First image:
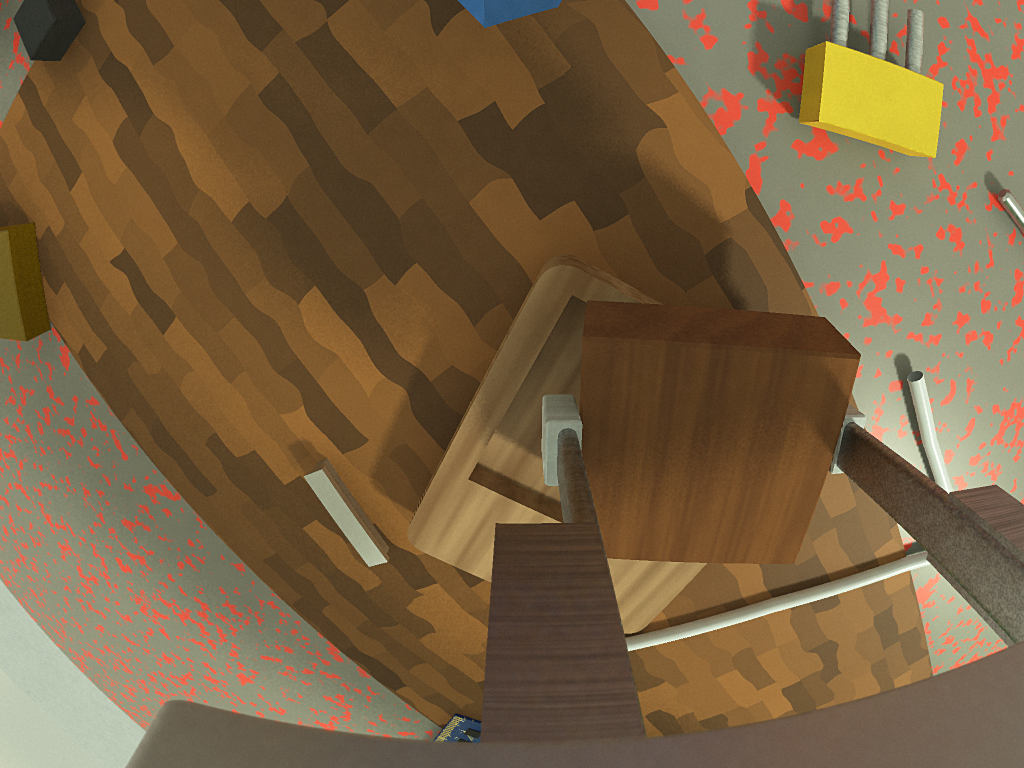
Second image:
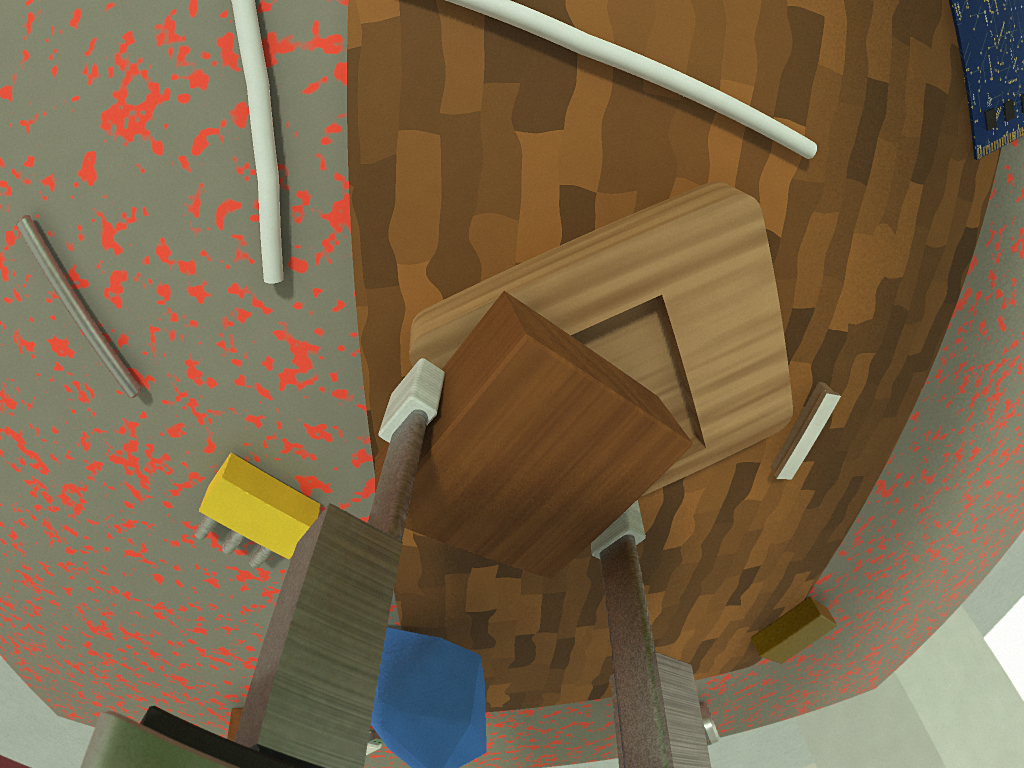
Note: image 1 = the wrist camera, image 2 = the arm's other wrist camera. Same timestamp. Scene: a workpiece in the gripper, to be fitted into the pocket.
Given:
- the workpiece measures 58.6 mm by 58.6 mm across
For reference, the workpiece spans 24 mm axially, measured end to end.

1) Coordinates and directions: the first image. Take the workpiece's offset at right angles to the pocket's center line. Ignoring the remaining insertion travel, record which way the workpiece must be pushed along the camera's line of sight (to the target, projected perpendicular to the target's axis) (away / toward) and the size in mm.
Away, 4.5 mm
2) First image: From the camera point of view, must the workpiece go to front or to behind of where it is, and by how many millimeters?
To behind, 4.5 mm
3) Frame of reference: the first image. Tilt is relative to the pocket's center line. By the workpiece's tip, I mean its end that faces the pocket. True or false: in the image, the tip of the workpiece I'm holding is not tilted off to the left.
True
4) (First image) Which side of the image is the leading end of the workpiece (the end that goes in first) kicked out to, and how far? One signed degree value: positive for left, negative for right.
-4°
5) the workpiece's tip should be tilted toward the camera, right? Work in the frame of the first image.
no
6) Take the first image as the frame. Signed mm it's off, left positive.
-22.3 mm
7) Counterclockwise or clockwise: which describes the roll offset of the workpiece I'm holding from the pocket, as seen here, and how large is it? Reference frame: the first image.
Counterclockwise, 27°.
